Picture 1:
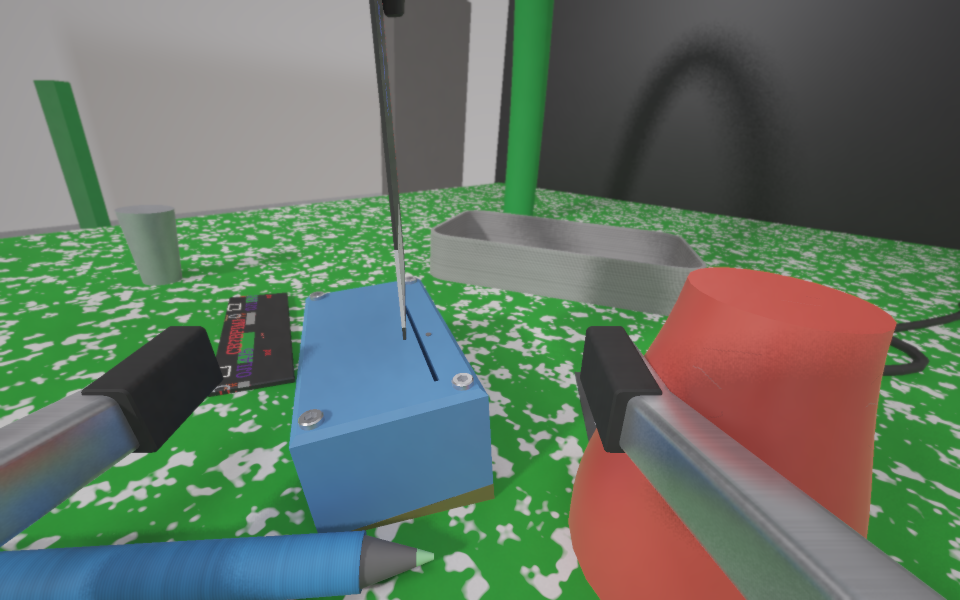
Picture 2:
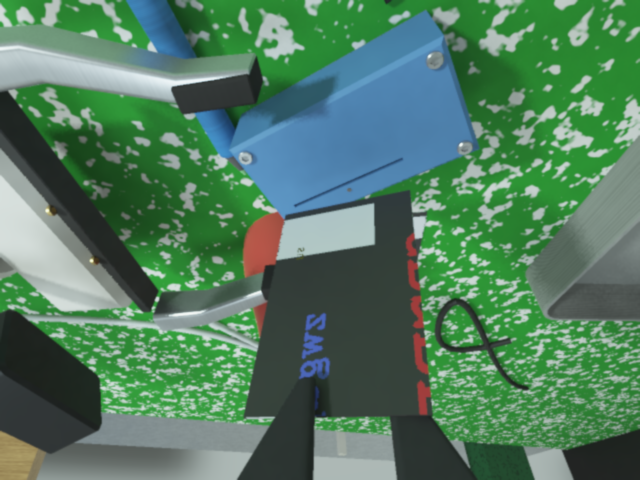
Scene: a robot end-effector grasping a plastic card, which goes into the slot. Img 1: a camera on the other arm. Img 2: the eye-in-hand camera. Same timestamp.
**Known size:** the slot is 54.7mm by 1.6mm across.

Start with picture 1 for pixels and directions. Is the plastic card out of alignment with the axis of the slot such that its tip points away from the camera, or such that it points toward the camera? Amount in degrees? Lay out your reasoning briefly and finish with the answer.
If it were straight, the plastic card would be seen about 67° from end-on
It's seen about 62° from end-on
Its rear end leans 67 - 62 = 5° toward the camera, so its tip points away from the camera
Final answer: Away, 5°

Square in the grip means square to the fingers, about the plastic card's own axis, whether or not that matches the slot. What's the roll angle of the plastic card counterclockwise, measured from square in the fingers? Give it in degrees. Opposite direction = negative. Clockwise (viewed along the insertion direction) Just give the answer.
15

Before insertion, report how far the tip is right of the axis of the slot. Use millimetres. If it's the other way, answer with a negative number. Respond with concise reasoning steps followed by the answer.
Tip at (404, 292), slot at (418, 337)
Gap along the axis ≈ 17.2 mm
Pushed straight in, it lands at (410, 338)
Its miss has a component of 7.6 px left
Scale that way ≈ 2.97 px/mm
Offset = 7.6 / 2.97 = 2.6 mm
Final answer: -2.6

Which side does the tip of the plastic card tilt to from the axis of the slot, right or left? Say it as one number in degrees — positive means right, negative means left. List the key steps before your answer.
Tip at (404, 292)
50 mm back along its center line: (388, 124)
If it were straight, that would be at (379, 123)
The difference has a component of 9.0 px right
At about 3.84 px/mm, that's 9.0 / 3.84 = 2.3 mm
Its rear end leans asin(2.3 / 50) = 3° that way, so its tip points left
Final answer: -3

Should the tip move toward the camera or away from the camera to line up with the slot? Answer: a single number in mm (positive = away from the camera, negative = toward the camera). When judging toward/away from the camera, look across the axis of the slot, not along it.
0.2

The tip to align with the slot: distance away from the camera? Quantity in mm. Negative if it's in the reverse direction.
0.2

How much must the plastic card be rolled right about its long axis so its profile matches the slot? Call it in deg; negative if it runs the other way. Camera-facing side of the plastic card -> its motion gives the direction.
10
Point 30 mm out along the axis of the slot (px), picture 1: (406, 253)
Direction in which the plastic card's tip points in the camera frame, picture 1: [-0.02, 0.86, 0.51]
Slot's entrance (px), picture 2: (345, 183)
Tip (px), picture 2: (344, 203)
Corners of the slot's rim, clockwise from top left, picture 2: (295, 204), (400, 158), (402, 161), (296, 206)
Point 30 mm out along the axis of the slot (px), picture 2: (348, 227)
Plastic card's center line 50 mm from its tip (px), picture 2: (338, 304)
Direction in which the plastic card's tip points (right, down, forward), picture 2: [0.10, -0.74, 0.67]
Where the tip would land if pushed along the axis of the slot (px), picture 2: (343, 179)

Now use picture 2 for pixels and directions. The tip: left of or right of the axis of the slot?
Left

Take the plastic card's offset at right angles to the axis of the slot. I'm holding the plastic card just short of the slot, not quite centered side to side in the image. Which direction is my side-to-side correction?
Rightward.
